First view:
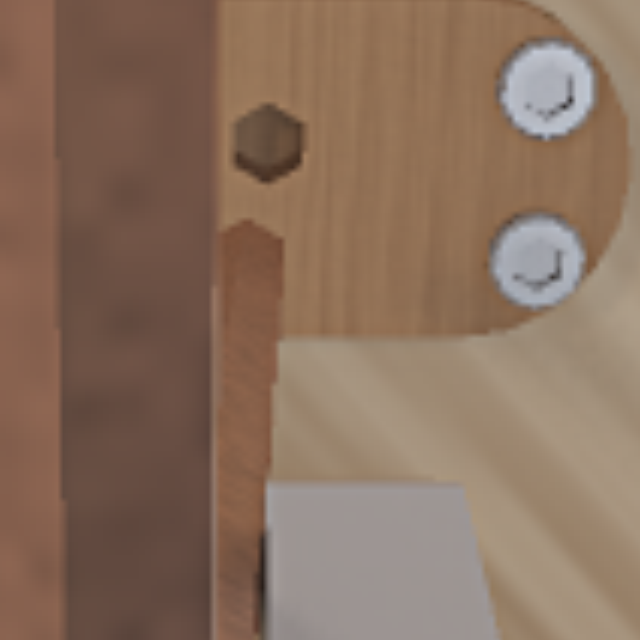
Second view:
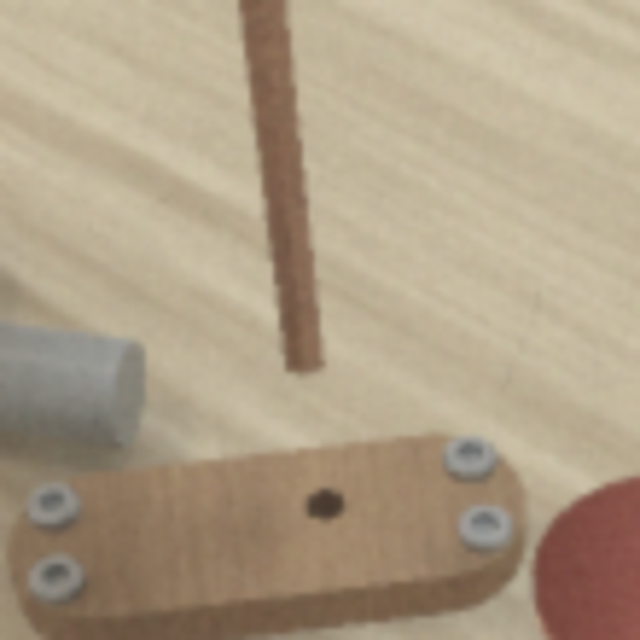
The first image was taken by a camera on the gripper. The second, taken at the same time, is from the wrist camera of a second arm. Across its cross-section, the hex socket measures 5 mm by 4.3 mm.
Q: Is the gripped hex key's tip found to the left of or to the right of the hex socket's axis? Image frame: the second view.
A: left
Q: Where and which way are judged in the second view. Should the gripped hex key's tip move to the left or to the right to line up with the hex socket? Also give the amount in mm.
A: 1 mm right
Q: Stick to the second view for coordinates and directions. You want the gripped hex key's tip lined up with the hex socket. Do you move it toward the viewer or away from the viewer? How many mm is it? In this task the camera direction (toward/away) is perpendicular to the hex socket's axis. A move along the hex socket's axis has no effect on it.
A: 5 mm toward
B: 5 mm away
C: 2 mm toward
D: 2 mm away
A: D
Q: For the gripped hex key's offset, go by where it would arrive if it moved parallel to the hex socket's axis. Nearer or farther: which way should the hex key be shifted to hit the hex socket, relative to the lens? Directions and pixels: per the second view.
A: Farther
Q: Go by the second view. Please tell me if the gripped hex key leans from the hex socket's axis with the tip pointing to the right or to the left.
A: right
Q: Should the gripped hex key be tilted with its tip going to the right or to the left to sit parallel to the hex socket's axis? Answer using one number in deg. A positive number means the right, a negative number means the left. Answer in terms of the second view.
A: -2
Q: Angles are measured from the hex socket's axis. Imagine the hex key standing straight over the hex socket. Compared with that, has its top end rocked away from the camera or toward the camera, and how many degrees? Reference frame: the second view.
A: Away from the camera, 3 degrees.
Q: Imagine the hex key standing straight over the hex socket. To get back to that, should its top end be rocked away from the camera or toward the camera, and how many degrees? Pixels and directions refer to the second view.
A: Toward the camera, 3 degrees.
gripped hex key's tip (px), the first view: [246, 260]
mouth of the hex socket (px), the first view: [267, 144]
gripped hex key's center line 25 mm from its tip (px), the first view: [228, 374]
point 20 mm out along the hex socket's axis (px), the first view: [270, 214]
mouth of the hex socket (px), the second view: [325, 504]
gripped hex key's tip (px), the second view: [304, 363]
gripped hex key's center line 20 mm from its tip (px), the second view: [284, 190]
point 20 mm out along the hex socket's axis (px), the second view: [316, 370]
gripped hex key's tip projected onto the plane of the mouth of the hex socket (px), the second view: [316, 518]
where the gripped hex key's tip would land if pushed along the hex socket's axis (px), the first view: [247, 173]
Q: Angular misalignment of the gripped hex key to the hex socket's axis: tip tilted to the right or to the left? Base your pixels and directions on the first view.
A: right
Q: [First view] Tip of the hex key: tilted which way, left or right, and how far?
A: 2° to the right
